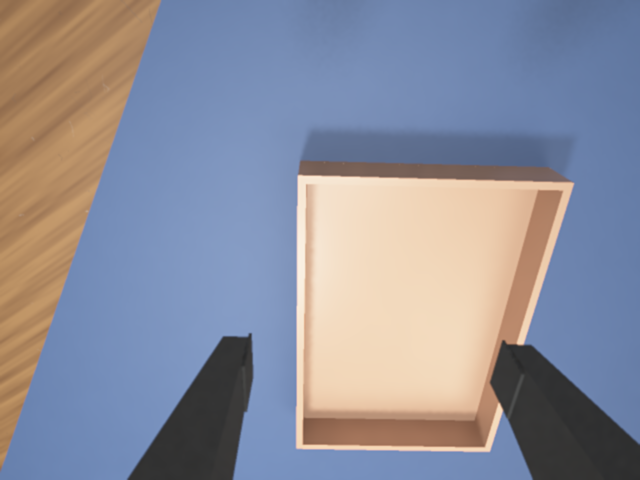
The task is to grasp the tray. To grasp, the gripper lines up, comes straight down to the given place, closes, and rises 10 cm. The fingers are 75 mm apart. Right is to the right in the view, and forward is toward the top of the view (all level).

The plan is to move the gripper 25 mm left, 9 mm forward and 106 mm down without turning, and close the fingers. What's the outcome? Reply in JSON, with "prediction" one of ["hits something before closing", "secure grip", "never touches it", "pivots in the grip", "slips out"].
{"prediction": "secure grip"}

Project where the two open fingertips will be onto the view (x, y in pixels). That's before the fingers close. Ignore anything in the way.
(231, 200) and (375, 205)

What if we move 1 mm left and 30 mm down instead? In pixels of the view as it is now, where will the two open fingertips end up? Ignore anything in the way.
(260, 299) and (461, 305)

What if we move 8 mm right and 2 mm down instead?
(279, 349) and (517, 356)

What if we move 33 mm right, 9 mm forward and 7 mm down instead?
(360, 317) and (596, 324)

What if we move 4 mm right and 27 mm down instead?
(273, 303) and (477, 309)

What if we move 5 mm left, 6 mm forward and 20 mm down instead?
(244, 302) and (462, 309)

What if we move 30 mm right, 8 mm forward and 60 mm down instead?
(340, 241) and (515, 247)
